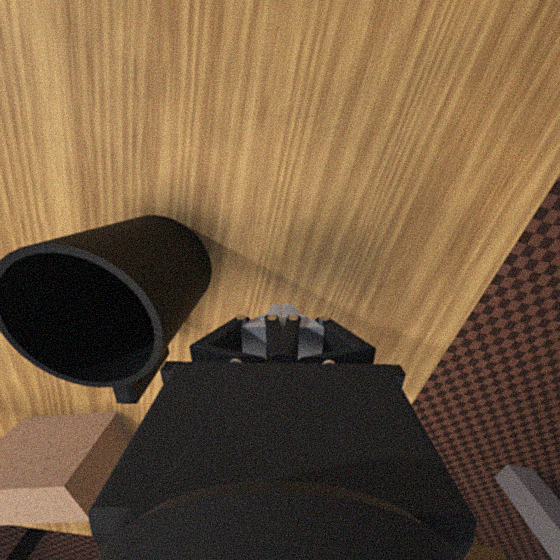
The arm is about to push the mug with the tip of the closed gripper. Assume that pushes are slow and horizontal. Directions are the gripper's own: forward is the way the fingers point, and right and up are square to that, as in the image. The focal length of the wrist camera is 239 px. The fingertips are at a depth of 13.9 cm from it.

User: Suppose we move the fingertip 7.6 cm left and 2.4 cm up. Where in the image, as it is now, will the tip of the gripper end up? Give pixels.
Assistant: (143, 280)

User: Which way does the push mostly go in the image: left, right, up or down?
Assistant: left

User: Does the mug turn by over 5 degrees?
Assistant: Yes

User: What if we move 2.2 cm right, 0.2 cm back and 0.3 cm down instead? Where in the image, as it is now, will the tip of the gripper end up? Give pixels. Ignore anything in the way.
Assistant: (320, 326)
